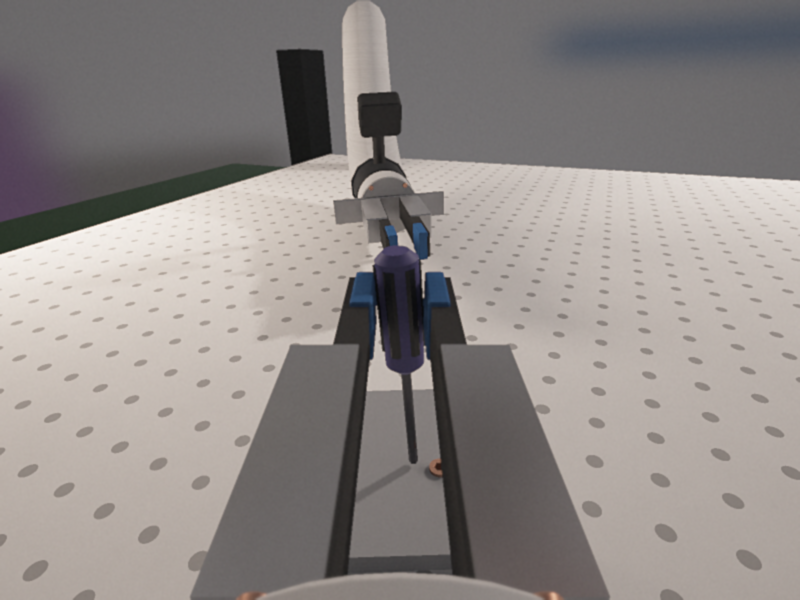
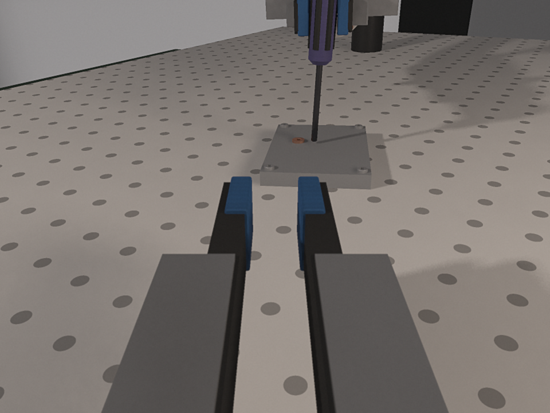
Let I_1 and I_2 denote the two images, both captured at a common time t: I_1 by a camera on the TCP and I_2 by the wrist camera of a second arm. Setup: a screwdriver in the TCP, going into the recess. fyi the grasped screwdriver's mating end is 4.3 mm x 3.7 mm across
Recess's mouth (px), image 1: [439, 466]
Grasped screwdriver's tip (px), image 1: [413, 461]
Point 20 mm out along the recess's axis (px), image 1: [440, 434]
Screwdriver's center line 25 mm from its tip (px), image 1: [410, 420]
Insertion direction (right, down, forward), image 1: [0.02, 0.88, 0.47]
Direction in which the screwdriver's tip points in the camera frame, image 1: [0.07, 0.88, 0.47]
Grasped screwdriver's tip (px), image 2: [314, 140]
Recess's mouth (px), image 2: [298, 139]
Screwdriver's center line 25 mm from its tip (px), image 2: [316, 106]
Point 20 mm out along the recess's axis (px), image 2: [298, 112]
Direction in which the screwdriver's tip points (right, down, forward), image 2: [-0.03, 0.88, 0.47]
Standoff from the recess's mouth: 0.3 mm
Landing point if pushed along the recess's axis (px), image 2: [314, 141]
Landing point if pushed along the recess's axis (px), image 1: [413, 461]

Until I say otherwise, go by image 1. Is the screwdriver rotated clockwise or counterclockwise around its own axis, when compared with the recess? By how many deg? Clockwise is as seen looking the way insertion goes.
Unclear from this view: probably between 10° clockwise and 22° counterclockwise. I'd look again from closer, or from another side.

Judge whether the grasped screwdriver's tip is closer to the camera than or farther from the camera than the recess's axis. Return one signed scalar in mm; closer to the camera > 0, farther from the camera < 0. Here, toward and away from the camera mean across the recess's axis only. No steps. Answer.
-2.4

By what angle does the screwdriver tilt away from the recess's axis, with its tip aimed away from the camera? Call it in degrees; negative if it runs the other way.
0

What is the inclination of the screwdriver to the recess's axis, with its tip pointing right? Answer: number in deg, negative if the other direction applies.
3

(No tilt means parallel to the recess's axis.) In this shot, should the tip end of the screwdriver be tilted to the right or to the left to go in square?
It should be tilted to the left.

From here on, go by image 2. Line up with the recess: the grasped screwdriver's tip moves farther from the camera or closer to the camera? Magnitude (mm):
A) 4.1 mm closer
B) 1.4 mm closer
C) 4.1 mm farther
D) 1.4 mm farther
C
